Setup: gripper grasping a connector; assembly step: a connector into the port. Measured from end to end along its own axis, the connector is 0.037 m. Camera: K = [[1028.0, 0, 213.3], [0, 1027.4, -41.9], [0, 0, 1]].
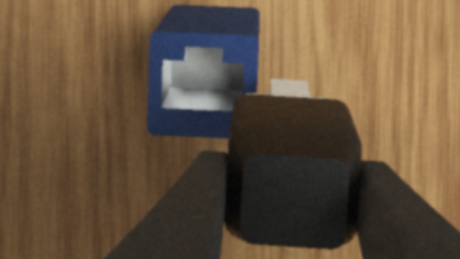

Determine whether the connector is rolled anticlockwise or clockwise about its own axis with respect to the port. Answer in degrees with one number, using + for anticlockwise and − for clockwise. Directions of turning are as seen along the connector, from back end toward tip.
-0.8

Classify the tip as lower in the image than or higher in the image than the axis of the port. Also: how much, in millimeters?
lower, 2.2 mm
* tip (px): [286, 118]
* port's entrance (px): [202, 85]
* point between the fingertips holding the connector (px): [290, 185]
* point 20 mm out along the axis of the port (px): [193, 116]
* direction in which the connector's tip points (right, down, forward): [0.05, -0.08, 1.00]

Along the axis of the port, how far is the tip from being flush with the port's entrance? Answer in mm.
Can't tell exactly from nearly end-on: probably 9 to 25 mm. A side view would settle it.
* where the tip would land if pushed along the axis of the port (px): [285, 101]
